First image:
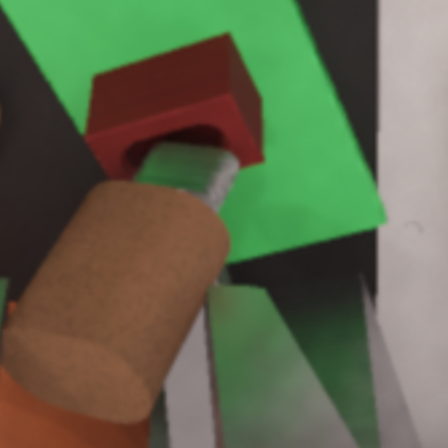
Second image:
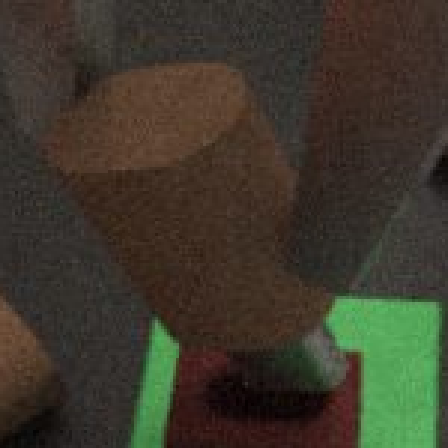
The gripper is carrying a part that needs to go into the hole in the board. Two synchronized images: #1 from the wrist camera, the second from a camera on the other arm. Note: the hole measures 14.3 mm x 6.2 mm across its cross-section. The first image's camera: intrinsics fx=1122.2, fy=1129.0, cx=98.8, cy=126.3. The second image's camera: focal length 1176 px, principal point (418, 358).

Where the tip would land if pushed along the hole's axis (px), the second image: (297, 390)
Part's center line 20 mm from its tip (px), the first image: (135, 264)
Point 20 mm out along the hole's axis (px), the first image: (169, 261)
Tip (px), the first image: (195, 158)
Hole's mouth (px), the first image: (174, 151)
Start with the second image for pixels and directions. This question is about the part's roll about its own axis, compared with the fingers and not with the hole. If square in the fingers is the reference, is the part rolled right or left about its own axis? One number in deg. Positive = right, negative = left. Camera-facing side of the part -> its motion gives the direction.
16.6
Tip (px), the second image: (296, 374)
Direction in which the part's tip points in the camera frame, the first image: [0.43, -0.63, 0.64]
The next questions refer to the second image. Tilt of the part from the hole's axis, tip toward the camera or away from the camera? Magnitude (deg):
10.8° toward
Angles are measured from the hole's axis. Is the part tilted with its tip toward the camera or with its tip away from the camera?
It's tilted 10.8° with its tip toward the camera.
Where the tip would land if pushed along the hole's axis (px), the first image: (196, 141)
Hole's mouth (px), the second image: (265, 394)
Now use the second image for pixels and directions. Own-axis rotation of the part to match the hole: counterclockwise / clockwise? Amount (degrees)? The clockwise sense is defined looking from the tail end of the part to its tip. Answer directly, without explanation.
10.4° counterclockwise
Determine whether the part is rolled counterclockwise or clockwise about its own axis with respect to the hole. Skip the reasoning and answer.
Clockwise
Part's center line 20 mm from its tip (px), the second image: (223, 252)
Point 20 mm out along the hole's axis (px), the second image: (252, 292)
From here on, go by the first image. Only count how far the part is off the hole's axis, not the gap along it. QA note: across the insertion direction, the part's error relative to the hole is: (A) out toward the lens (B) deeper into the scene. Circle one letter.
A
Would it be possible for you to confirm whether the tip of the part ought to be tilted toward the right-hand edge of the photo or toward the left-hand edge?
It ought to be tilted toward the left-hand edge.
